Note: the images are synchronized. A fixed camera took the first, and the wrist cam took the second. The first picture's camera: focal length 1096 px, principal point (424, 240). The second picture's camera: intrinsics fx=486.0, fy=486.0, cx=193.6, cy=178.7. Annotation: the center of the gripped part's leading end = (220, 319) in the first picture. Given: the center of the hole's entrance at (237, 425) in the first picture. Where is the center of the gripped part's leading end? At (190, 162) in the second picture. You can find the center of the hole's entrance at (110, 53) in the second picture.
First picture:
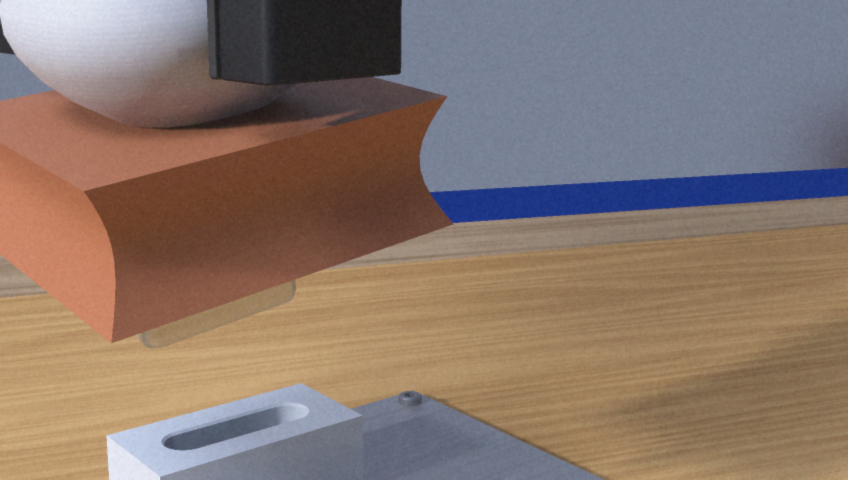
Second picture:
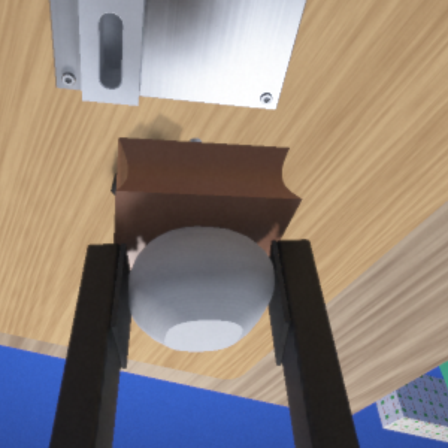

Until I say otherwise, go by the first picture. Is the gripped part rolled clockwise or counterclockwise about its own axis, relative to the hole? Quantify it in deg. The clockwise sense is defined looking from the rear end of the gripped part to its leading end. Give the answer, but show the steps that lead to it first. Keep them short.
Across its leading end, its midline runs from (146, 345) to (289, 294)
Matched to the hole, that would run from (147, 346) to (288, 294)
So it's rolled about 1° clockwise
=> 1° clockwise
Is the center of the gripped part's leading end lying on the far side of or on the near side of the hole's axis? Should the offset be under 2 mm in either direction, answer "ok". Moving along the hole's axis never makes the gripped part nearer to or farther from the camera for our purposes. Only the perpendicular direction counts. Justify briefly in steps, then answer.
The first picture: leading end at (220, 319), hole at (237, 425)
The second picture: leading end at (190, 162), hole at (110, 53)
Let g be the gap along the axis, d the offset away from the first picture's camera, and s the offset to the right in the first picture
s ≈ -2.1 mm
In the first picture it looks 14.9 mm out along the axis: 0.92 g + 0.4 d = 14.9
In the second picture it looks 32.3 mm across the axis (right is positive): -0.95 d + 0.31 s = 32.3
Solving: g = 31.3 mm, d = -34.7 mm
=> near side
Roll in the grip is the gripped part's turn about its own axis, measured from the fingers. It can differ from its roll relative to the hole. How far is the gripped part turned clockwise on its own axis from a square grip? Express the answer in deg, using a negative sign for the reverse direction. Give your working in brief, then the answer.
Across its leading end, its midline runs from (146, 345) to (289, 294)
Square in the fingers, that would run from (153, 349) to (281, 291)
So it's rolled about 10° clockwise
=> 10
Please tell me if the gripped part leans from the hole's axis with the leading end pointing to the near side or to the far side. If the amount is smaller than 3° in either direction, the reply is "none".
far side
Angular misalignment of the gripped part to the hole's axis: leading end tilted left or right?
right
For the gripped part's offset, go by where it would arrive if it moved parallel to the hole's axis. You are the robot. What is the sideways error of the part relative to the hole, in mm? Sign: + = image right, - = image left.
-2.1 mm
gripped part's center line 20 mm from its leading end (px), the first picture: (202, 184)
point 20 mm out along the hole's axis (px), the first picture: (234, 318)
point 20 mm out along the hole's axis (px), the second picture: (103, 84)
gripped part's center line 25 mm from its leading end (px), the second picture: (195, 228)
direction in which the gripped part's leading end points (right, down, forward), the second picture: [-0.06, -0.78, 0.62]
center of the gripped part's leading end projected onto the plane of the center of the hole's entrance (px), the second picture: (190, 107)
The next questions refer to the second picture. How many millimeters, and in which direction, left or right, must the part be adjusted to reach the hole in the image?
29.6 mm, left
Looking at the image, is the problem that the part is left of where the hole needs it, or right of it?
It's right of it.
